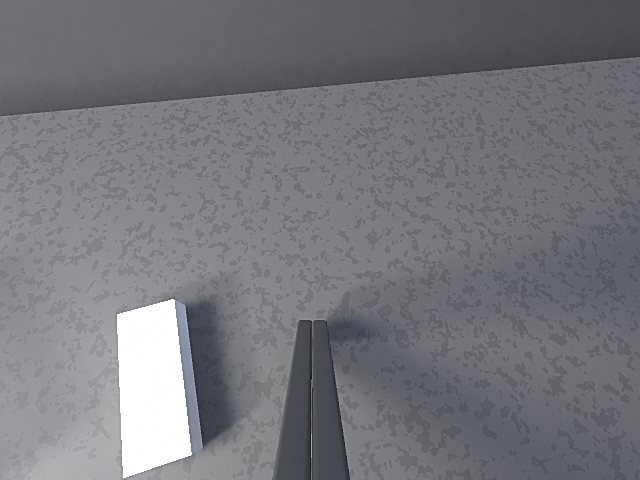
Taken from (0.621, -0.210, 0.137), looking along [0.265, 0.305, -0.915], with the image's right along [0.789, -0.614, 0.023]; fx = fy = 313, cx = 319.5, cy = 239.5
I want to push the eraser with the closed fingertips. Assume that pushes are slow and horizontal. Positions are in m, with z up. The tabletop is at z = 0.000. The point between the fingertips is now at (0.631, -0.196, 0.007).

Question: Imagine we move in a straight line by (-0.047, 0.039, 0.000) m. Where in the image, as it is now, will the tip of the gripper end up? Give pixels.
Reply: (159, 327)

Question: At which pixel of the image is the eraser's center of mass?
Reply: (158, 379)

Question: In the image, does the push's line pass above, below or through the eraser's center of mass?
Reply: Above it

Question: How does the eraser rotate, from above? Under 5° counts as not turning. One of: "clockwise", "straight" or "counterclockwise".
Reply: counterclockwise

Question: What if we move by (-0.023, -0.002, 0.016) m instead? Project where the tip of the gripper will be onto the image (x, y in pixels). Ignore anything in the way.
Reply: (259, 374)

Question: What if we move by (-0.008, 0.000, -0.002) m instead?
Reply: (296, 346)

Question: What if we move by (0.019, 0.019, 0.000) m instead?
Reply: (320, 270)

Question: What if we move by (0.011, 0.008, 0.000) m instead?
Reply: (321, 299)
